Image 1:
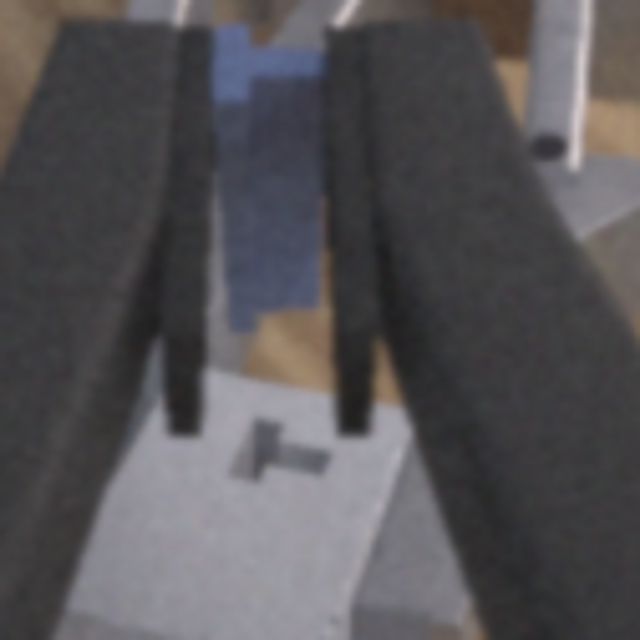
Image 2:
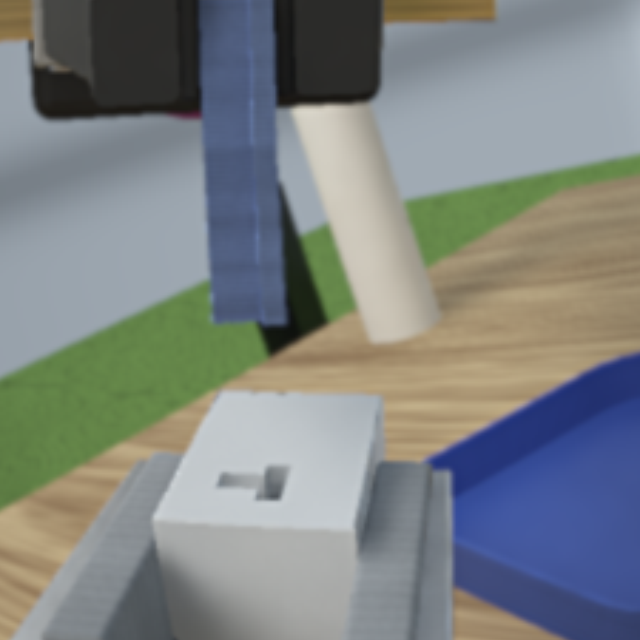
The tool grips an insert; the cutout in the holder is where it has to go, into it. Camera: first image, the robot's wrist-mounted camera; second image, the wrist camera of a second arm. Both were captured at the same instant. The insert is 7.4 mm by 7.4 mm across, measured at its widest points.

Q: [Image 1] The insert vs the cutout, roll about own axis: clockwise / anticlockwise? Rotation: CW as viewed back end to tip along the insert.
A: anticlockwise
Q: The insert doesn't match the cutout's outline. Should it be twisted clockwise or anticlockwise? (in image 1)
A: clockwise
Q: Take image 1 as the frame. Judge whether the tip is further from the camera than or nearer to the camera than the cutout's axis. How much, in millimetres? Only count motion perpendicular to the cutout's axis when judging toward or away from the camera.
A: further, 2 mm
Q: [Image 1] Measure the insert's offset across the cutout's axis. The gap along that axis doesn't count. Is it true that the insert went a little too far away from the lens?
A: Yes
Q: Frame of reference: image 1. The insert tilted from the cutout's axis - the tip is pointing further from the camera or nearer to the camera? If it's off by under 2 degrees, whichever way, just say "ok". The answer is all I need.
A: further
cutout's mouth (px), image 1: [284, 455]
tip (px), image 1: [274, 298]
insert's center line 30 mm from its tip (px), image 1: [269, 90]
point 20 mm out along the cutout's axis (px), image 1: [288, 323]
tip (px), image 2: [247, 319]
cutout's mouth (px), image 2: [252, 481]
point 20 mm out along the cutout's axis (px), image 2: [236, 319]
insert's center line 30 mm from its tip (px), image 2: [234, 29]
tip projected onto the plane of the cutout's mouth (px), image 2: [263, 490]
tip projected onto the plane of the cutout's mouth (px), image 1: [271, 437]
